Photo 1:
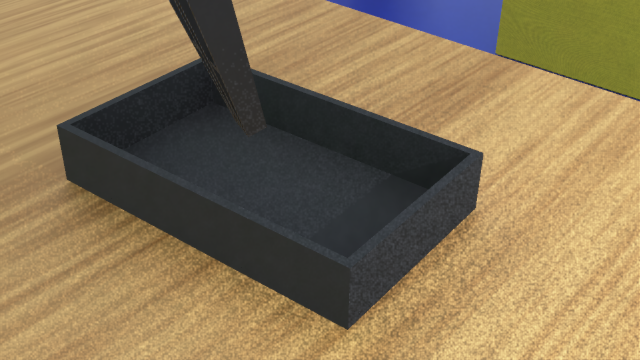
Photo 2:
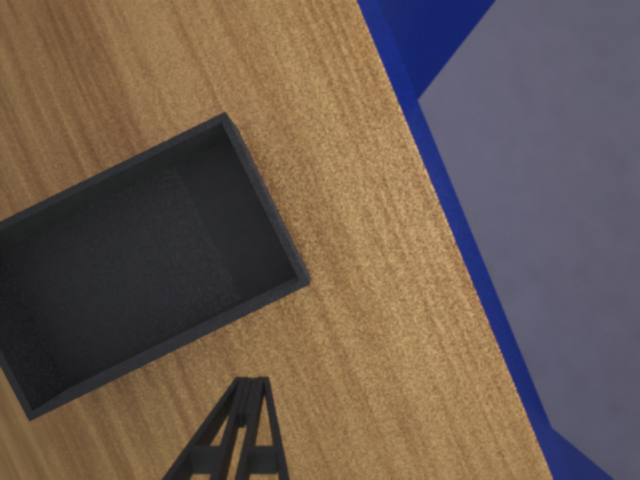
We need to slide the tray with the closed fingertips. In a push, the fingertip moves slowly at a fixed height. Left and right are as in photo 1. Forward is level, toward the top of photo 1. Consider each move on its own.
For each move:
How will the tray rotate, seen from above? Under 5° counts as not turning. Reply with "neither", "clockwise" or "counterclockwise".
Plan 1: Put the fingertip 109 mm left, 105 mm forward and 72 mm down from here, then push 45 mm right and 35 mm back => counterclockwise
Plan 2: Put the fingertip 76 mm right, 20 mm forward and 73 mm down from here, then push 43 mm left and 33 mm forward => neither
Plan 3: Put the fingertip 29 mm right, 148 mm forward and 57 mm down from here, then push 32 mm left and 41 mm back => counterclockwise
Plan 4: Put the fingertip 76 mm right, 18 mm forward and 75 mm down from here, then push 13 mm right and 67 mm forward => counterclockwise
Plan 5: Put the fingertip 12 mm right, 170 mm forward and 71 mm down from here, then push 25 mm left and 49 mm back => counterclockwise
